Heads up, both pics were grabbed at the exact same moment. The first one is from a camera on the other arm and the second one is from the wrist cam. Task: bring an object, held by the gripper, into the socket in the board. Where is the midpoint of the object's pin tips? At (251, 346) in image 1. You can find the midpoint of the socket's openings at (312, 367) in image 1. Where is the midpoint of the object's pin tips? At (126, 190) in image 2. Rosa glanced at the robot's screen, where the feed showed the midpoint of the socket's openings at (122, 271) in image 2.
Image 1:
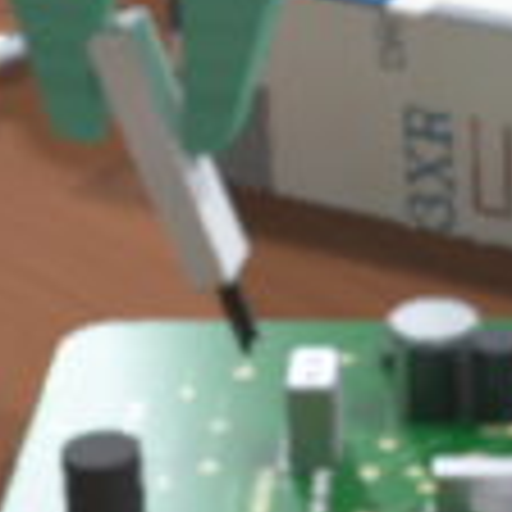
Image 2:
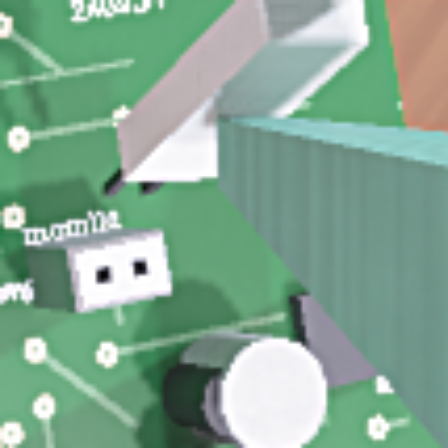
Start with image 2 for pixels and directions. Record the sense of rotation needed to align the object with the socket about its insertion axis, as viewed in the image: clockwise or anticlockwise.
anticlockwise

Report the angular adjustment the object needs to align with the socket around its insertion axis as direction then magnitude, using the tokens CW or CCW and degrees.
CCW 8.3

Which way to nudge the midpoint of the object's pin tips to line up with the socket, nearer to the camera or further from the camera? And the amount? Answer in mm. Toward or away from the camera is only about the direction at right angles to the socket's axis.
further, 0.7 mm

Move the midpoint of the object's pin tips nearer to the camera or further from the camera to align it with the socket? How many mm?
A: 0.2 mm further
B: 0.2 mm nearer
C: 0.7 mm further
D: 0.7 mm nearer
C

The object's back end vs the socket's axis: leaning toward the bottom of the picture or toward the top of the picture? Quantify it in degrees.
up, 18.2°

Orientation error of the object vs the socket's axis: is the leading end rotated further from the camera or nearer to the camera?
further
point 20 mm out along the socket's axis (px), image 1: (302, 152)
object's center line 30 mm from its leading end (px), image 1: (118, 33)
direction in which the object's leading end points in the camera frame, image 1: [0.32, 0.88, 0.34]
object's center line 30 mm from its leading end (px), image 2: (308, 15)
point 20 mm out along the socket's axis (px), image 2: (253, 283)
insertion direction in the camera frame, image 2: [-0.34, 0.07, 0.94]
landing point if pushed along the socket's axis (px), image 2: (116, 190)
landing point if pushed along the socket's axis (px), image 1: (252, 365)

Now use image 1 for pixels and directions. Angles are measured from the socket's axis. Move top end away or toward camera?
toward

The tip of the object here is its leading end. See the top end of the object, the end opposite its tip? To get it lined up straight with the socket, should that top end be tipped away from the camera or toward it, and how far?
Toward the camera, 3.4 degrees.
